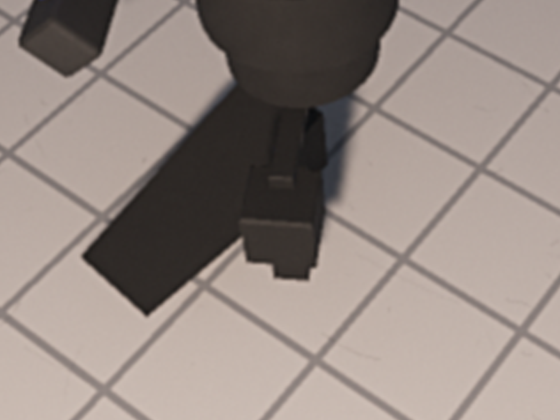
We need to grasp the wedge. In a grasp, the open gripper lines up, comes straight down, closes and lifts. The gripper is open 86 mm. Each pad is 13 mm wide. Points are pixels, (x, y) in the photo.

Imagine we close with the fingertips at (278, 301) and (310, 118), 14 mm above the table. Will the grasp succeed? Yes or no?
No
